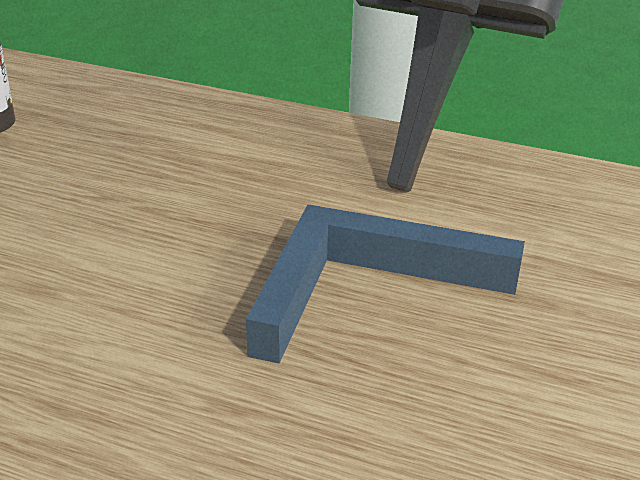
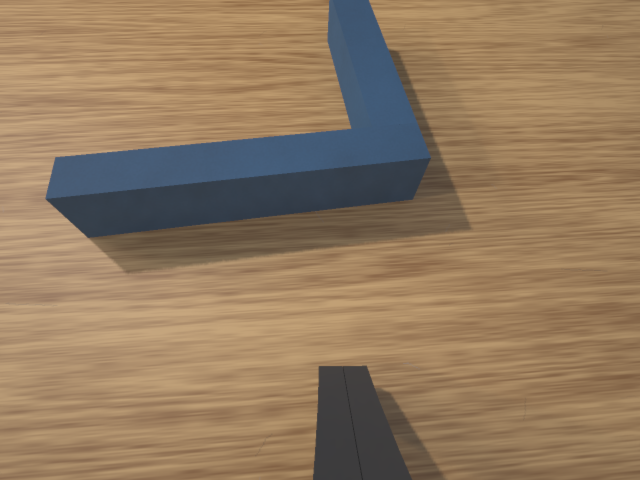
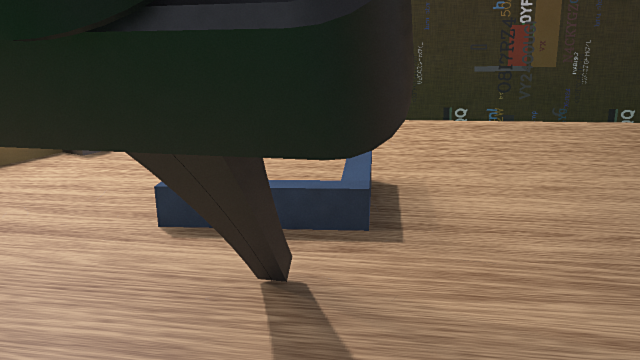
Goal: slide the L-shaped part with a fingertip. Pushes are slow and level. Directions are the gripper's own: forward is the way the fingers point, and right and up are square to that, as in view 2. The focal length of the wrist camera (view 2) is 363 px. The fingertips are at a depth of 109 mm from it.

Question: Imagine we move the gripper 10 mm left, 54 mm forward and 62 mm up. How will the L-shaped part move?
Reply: It slides along with almost no turn.
